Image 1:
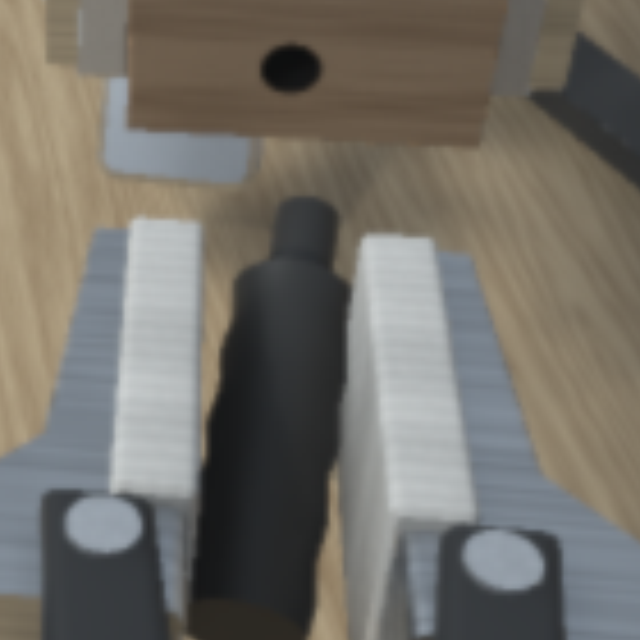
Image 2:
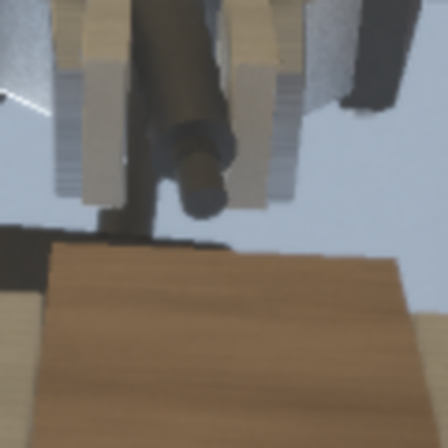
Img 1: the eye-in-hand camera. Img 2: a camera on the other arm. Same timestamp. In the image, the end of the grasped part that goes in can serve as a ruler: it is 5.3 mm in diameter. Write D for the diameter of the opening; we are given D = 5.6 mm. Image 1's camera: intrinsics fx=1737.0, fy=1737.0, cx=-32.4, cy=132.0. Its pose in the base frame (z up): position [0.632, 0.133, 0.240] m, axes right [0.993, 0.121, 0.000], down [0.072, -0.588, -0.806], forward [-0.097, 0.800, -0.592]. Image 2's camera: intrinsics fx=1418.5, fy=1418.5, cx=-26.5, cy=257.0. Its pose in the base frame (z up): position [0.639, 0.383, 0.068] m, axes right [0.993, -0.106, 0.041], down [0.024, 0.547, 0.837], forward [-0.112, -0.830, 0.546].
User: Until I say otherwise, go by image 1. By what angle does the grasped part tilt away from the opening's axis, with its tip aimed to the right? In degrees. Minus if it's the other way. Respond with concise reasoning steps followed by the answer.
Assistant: Tip at (308, 215)
30 mm back along its center line: (255, 540)
If it were straight, that would be at (321, 497)
The difference has a component of 69.4 px to the left
At about 14.41 px/mm, that's 69.4 / 14.41 = 4.8 mm
Its back end leans asin(4.8 / 30) = 9° that way, so its tip points to the right
Answer: 9

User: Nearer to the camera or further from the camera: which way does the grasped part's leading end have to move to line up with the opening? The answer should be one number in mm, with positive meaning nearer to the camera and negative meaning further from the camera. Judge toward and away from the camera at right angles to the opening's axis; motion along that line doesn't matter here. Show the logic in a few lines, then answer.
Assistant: Tip at (308, 215), opening at (290, 69)
Gap along the axis ≈ 19.4 mm
Pushed straight in, it lands at (301, 76)
Its miss has a component of 7.9 px further from the camera
Scale that way ≈ 8.88 px/mm
Offset = 7.9 / 8.88 = 0.9 mm
Answer: 0.9

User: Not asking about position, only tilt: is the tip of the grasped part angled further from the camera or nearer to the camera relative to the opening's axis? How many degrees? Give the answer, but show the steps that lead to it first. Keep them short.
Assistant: If it were straight, the grasped part would be seen about 41° from end-on
It's seen about 52° from end-on
Its back end leans 52 - 41 = 11° further from the camera, so its tip points nearer to the camera
Answer: nearer, 11 degrees

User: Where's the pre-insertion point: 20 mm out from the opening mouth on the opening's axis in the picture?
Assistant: (296, 212)

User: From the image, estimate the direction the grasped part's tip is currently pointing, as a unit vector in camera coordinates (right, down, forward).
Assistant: [0.25, -0.75, 0.61]

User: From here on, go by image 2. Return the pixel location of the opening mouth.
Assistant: (199, 315)

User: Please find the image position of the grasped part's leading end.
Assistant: (205, 204)

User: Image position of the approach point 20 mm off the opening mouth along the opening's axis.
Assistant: (195, 206)

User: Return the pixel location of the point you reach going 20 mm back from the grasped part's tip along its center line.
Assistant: (180, 86)

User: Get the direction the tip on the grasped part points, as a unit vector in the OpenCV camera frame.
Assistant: [0.04, 0.73, -0.68]

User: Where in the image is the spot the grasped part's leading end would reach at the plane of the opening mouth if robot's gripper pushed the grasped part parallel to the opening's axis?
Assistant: (210, 310)
